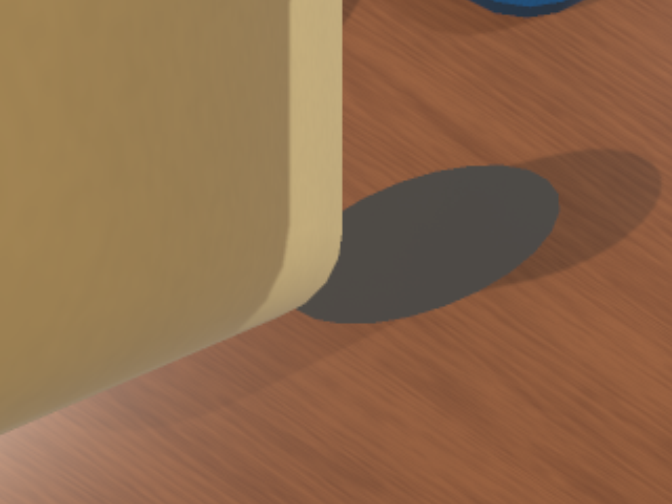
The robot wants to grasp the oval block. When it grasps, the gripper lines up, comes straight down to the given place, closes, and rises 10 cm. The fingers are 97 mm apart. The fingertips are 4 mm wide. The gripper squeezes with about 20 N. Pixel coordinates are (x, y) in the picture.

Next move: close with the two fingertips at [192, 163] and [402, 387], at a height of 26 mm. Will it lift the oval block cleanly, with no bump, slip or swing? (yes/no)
no
